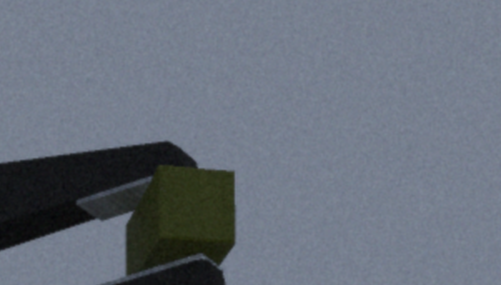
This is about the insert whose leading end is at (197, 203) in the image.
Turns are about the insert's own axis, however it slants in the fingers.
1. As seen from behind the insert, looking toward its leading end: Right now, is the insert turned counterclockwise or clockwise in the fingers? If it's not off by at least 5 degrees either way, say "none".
counterclockwise

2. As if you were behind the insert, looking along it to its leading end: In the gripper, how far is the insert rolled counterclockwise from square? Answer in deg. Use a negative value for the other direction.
12
